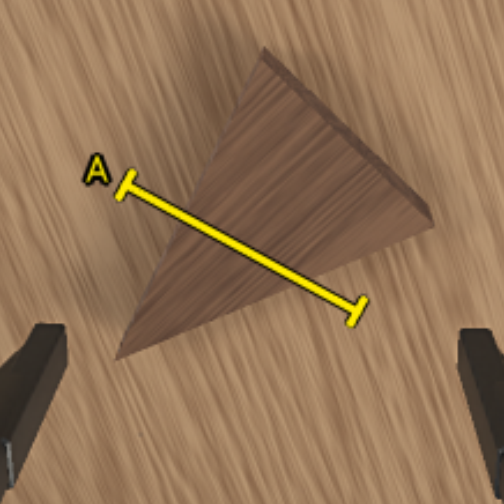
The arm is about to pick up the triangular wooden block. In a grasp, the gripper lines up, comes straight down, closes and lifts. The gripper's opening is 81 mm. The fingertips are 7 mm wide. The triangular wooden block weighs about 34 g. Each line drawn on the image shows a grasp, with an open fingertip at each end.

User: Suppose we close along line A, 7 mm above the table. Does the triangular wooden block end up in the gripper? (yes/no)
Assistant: yes
